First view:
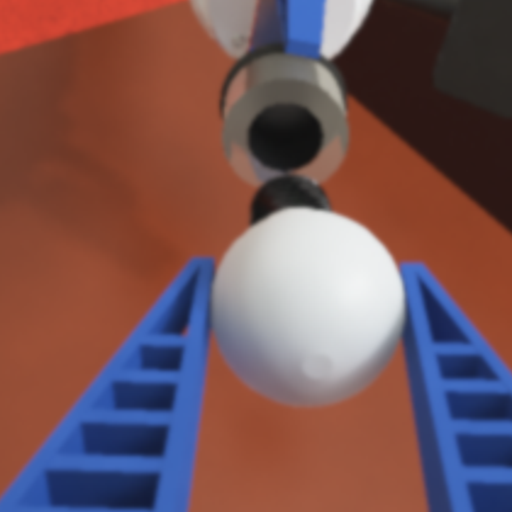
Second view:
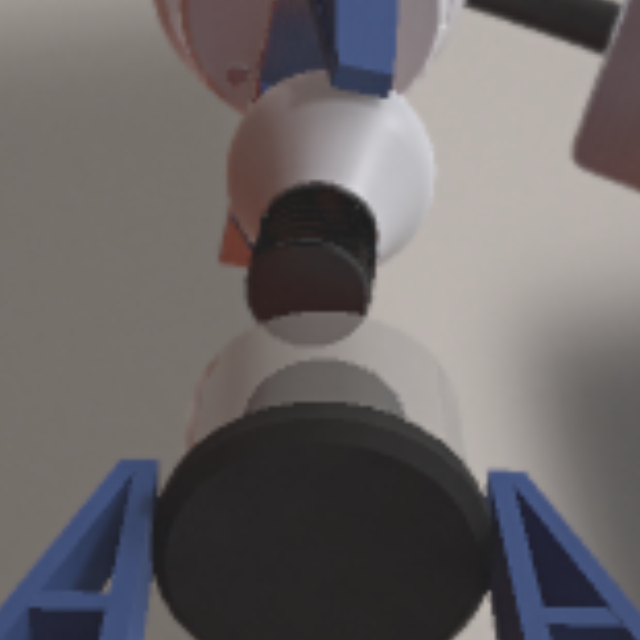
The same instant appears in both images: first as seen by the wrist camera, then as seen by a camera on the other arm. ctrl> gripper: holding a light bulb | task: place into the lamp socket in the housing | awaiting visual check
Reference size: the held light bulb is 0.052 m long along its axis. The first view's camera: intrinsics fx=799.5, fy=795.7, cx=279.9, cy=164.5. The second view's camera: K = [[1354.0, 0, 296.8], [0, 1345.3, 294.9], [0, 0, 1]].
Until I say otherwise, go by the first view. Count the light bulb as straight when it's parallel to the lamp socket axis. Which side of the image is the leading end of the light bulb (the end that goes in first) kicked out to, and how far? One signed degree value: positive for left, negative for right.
3°
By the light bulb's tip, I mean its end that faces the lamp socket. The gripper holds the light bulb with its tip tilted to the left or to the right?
The tip is tilted to the left.
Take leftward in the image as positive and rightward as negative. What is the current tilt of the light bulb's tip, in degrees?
3°
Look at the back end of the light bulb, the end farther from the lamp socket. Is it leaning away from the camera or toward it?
Toward it
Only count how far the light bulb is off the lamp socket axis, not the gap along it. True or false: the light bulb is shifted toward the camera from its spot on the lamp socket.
False
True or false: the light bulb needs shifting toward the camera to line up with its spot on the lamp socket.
True
